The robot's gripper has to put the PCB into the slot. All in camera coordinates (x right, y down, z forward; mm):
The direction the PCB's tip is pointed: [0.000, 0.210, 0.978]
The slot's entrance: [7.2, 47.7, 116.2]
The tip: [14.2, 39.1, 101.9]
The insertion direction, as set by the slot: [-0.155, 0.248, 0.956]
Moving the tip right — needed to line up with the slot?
no
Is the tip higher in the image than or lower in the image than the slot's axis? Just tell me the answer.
higher
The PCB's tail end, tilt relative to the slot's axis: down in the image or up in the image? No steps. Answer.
down
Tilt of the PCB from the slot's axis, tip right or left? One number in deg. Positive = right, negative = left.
9
